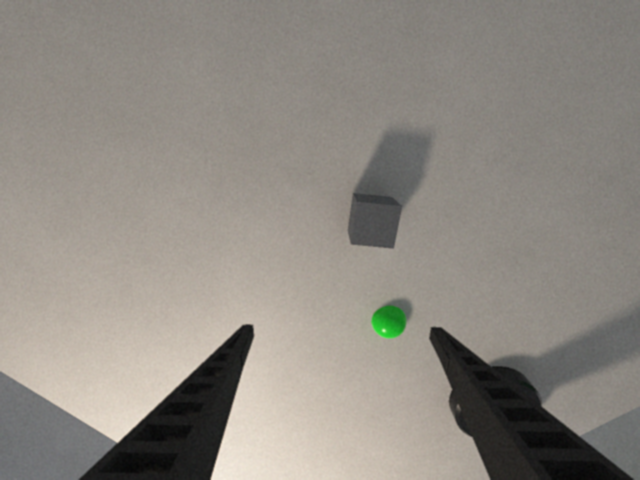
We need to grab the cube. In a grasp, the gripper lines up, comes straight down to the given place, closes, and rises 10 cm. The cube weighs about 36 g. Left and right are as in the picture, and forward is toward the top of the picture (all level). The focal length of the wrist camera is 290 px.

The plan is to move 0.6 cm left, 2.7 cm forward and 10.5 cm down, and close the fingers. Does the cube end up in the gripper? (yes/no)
no

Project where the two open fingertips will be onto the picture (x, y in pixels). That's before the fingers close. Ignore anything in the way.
[272, 222] and [383, 223]

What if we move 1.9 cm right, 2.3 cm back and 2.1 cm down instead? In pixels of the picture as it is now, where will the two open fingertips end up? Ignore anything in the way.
[295, 340] and [444, 342]

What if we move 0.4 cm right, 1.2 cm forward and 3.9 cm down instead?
[273, 276] and [418, 277]
